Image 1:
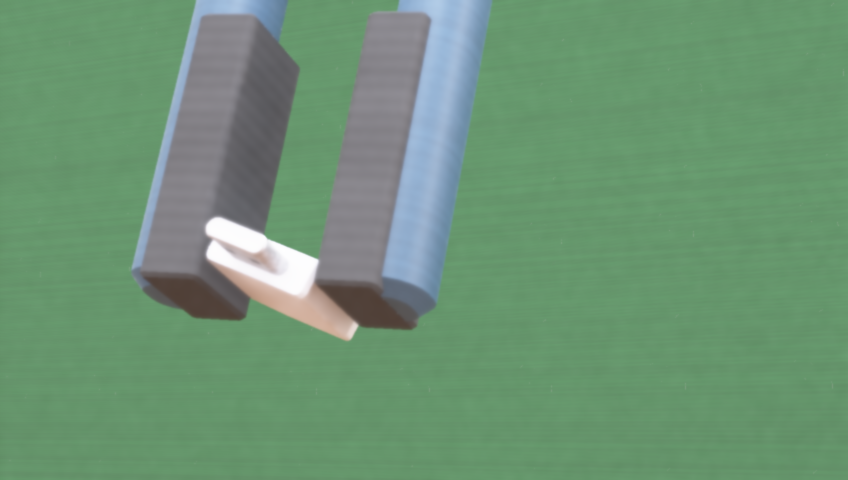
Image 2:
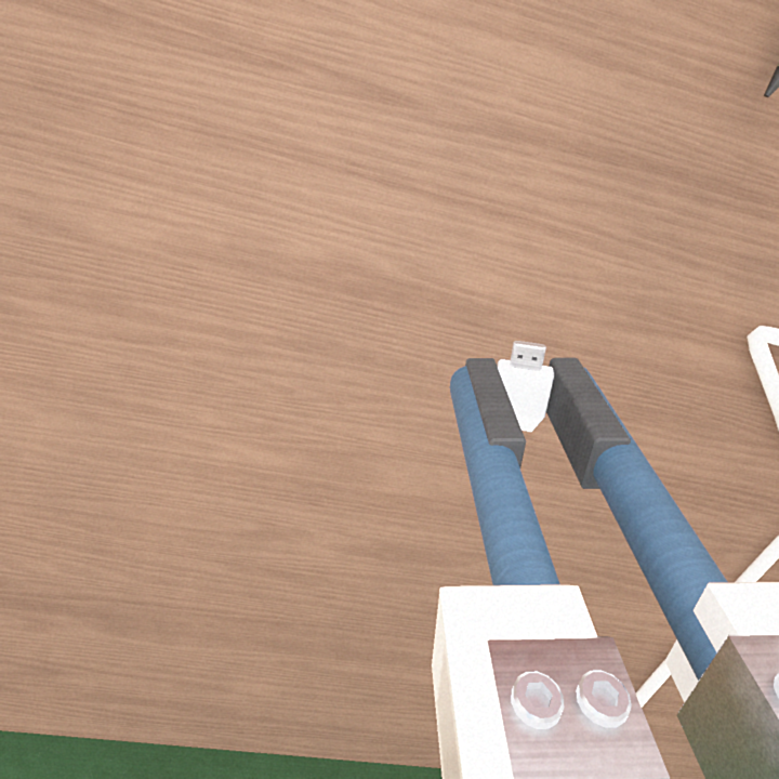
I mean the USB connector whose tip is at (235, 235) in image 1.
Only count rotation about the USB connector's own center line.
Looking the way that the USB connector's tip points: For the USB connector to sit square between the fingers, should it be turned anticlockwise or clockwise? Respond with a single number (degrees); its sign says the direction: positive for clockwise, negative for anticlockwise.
18
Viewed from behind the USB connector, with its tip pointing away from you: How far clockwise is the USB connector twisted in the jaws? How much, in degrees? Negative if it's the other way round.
-18
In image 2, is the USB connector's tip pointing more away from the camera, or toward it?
toward
